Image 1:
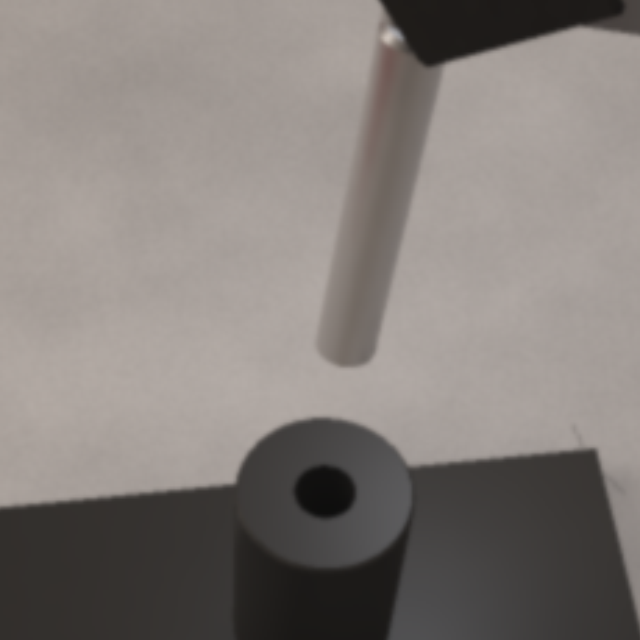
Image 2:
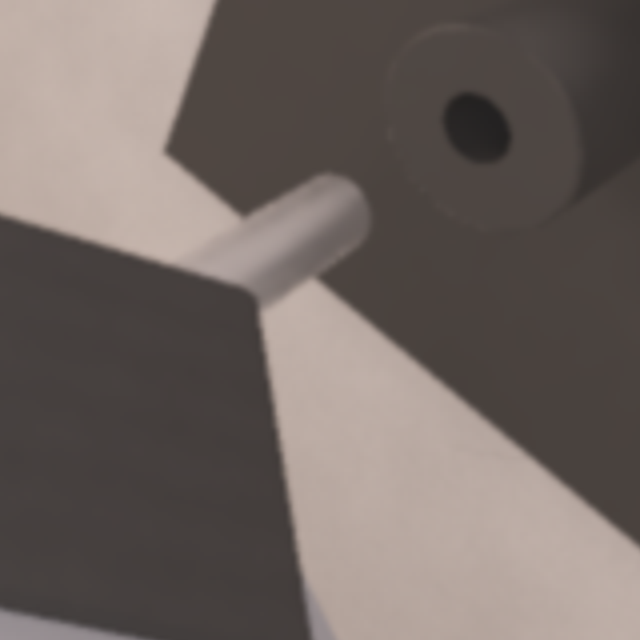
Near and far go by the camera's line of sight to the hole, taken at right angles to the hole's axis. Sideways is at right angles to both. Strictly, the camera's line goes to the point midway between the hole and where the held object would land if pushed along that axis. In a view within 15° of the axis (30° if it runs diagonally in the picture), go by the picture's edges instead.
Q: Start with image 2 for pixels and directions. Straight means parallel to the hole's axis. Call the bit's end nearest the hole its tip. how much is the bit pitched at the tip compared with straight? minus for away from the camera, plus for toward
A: -11°
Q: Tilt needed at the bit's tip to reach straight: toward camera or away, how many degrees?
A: Toward, 11°
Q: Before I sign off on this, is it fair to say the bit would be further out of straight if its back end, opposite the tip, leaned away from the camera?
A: No
